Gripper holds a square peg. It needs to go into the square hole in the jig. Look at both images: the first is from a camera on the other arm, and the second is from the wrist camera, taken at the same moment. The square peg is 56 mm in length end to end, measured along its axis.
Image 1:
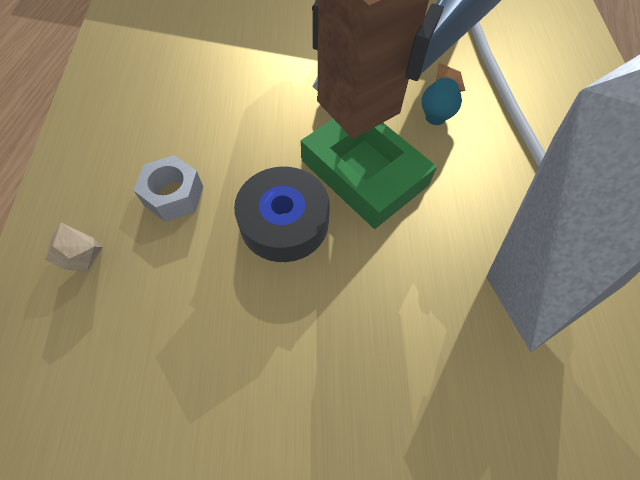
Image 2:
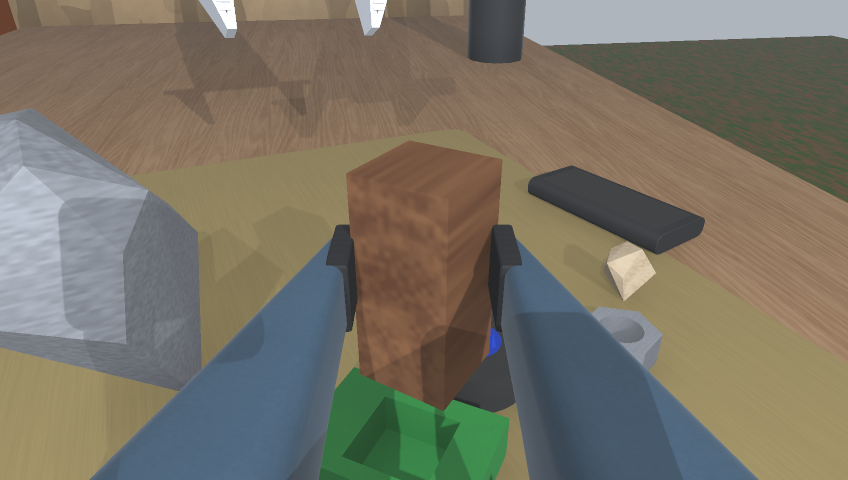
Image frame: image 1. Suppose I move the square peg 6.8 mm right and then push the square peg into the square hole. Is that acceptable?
No. Turn the square peg 6.4 deg counterclockwise, as seen from its rear end. Then make that move, and push it straight in.

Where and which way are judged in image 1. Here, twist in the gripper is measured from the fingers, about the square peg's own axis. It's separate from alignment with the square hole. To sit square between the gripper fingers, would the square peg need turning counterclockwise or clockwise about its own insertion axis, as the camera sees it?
Counterclockwise

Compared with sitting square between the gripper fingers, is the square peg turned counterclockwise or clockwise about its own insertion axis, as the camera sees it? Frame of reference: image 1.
Clockwise
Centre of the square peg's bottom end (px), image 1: [358, 107]
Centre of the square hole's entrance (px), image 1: [367, 150]
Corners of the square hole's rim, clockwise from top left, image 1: [329, 147], [367, 121], [404, 152], [366, 180]
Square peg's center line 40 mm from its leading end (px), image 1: [369, 19]
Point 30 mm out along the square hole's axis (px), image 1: [375, 103]
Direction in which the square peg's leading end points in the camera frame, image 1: [-0.01, 0.46, 0.89]
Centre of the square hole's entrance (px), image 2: [403, 438]
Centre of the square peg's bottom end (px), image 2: [426, 363]
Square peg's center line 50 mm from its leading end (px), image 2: [426, 192]
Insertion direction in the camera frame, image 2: [0.00, 0.88, 0.48]
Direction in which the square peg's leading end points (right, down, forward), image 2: [0.00, 0.88, 0.48]
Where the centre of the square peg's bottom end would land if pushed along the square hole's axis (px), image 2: [425, 434]
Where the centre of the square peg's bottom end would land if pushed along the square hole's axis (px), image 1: [353, 148]

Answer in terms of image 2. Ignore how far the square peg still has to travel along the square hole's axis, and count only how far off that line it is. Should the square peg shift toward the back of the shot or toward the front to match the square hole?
Toward the front
